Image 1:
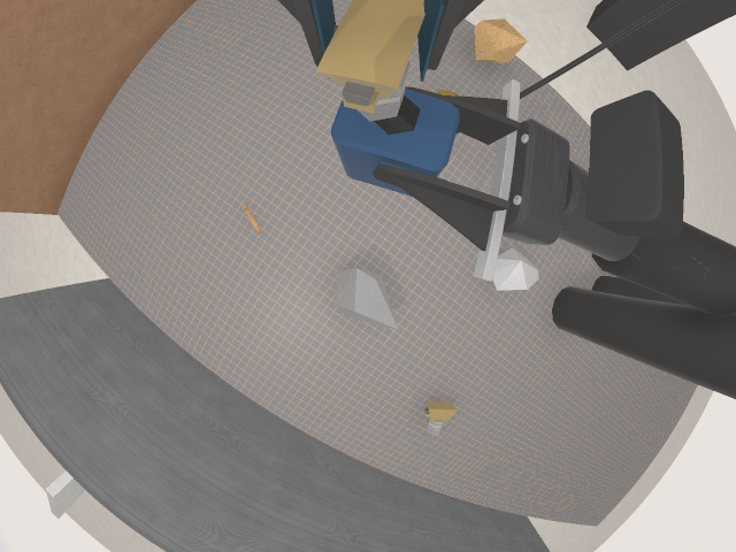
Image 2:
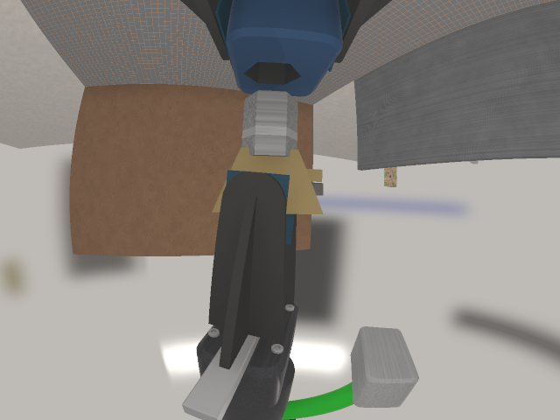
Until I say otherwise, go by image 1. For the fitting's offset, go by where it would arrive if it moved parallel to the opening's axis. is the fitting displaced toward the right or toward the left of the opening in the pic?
toward the left
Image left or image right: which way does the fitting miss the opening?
Image left
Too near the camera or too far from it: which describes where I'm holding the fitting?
Too far from it.
